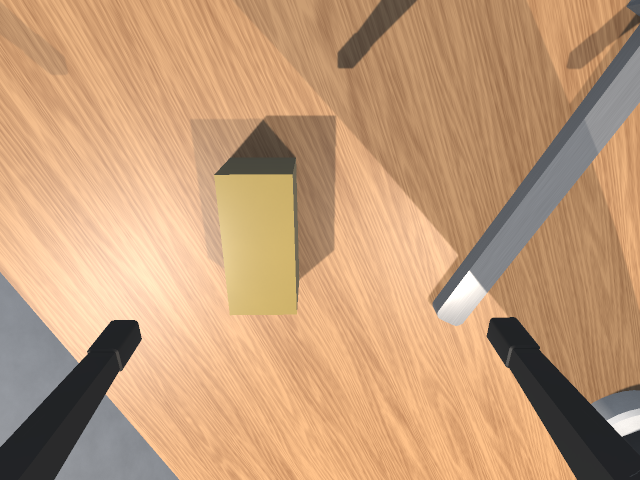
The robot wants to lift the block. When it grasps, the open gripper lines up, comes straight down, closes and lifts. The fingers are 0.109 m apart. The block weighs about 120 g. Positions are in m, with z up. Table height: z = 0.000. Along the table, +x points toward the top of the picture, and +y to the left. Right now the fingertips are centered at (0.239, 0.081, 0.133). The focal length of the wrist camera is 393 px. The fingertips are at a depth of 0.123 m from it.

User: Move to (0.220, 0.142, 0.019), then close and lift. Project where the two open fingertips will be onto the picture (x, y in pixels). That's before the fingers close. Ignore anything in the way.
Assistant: (121, 240) and (304, 239)

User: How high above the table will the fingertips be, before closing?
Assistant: 0.019 m

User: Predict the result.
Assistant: It's held firmly, and lifts cleanly.

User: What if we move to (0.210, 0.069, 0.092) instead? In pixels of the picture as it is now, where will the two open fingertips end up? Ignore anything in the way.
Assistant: (216, 327) and (465, 325)

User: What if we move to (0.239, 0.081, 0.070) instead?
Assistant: (195, 246) and (432, 245)

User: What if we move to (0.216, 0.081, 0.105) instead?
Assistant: (178, 335) and (450, 332)

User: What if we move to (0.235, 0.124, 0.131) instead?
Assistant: (9, 337) and (350, 334)
